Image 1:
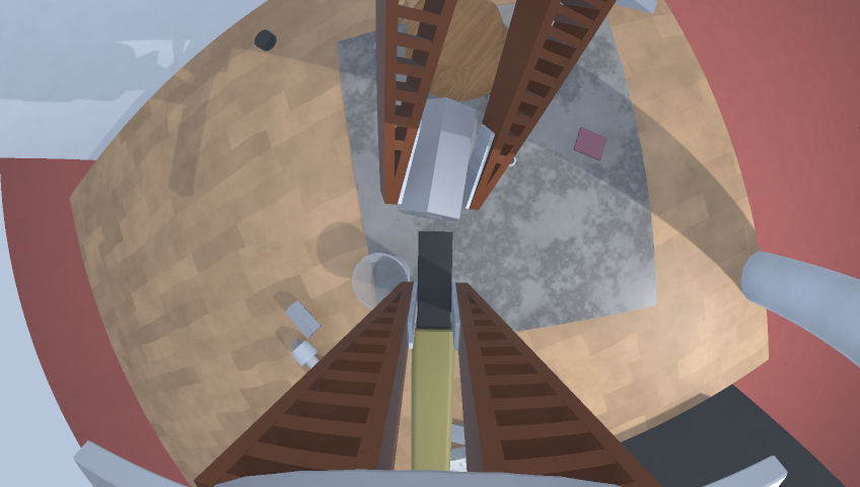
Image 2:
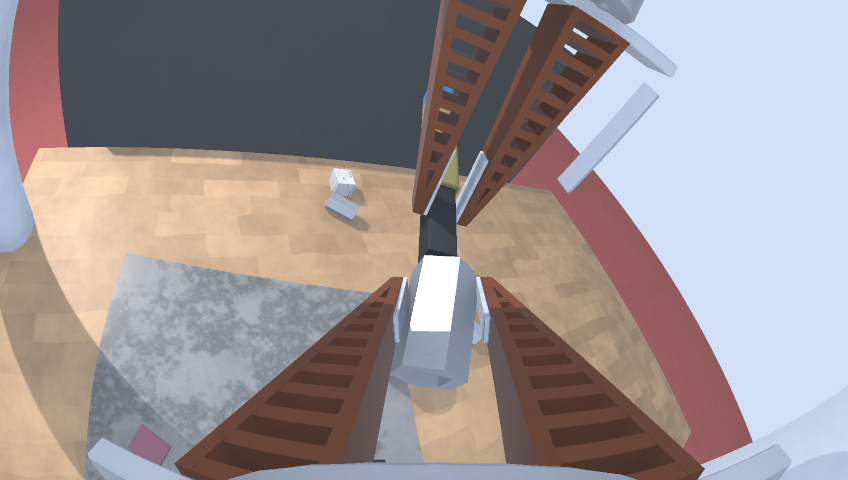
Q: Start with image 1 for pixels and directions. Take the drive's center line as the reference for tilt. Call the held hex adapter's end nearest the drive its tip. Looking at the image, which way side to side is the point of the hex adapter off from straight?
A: Left
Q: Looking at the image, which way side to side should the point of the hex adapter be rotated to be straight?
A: Right
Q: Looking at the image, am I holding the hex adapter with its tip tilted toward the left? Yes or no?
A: Yes
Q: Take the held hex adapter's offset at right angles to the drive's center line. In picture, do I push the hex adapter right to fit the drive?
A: Yes
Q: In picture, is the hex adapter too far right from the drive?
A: No
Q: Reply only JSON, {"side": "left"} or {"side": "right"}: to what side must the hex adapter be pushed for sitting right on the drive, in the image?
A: {"side": "right"}
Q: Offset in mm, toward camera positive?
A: 1.3 mm
